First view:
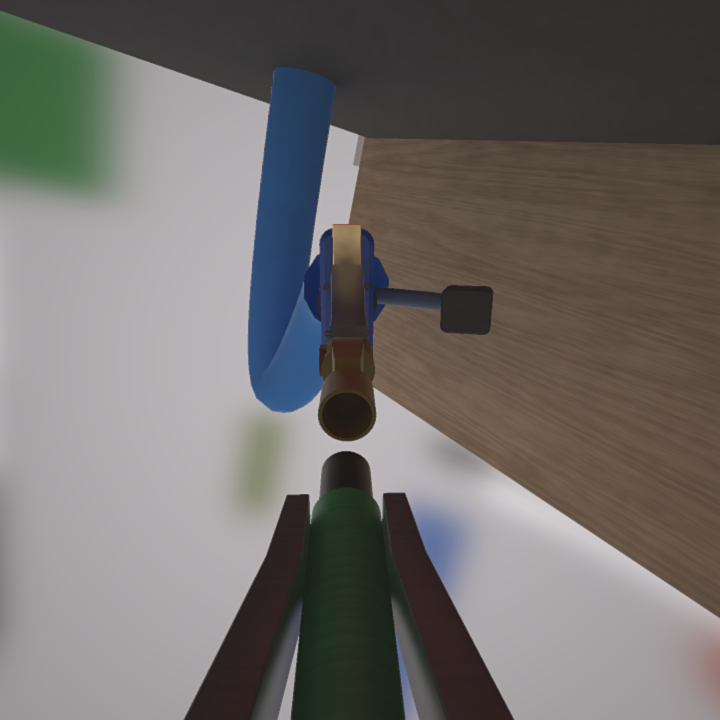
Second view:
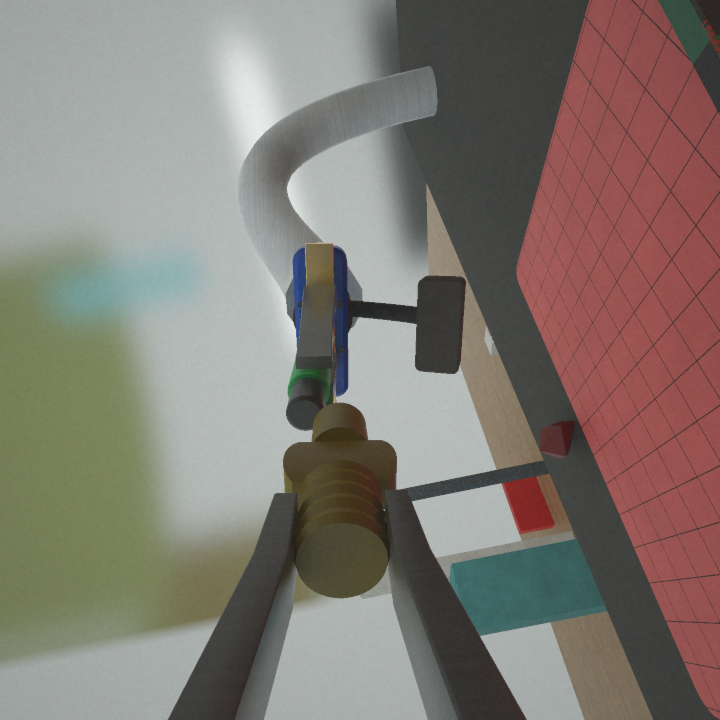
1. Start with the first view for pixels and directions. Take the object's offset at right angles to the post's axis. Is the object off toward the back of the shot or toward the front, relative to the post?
Toward the front
